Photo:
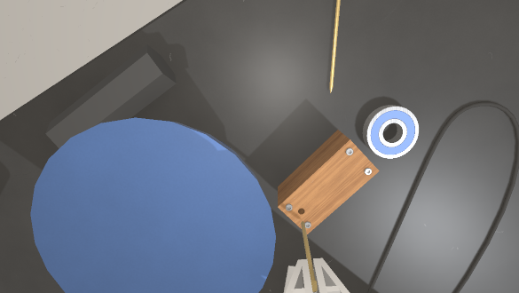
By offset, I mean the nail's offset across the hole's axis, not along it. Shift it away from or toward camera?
Toward
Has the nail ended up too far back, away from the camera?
Yes
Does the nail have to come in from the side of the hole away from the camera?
Yes
